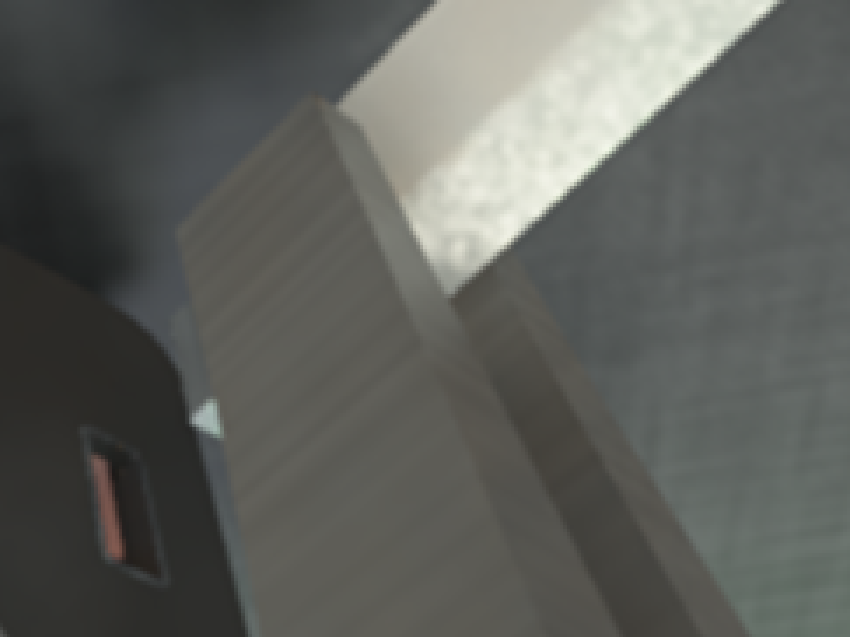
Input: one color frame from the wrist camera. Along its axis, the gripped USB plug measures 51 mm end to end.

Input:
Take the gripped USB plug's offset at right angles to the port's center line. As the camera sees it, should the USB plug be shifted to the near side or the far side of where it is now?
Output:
the near side
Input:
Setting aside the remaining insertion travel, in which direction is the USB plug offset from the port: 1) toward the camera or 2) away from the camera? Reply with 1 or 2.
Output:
2
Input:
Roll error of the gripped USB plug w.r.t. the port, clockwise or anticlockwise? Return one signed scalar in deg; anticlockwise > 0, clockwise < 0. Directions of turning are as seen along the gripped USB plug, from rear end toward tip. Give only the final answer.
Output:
-3
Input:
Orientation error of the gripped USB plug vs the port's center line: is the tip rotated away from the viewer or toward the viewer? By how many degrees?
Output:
0 deg
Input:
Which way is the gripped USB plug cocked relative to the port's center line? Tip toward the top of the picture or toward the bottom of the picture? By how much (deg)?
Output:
down, 1 deg
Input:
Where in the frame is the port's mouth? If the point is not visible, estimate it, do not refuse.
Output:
(123, 503)
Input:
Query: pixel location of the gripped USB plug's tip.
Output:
(200, 381)
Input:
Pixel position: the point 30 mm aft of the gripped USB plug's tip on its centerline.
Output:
(496, 94)
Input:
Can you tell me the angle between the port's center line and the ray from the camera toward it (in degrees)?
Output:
59 deg
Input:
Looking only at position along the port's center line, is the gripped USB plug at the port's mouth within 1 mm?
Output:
no
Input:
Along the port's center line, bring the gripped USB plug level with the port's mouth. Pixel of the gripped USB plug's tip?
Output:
(132, 445)
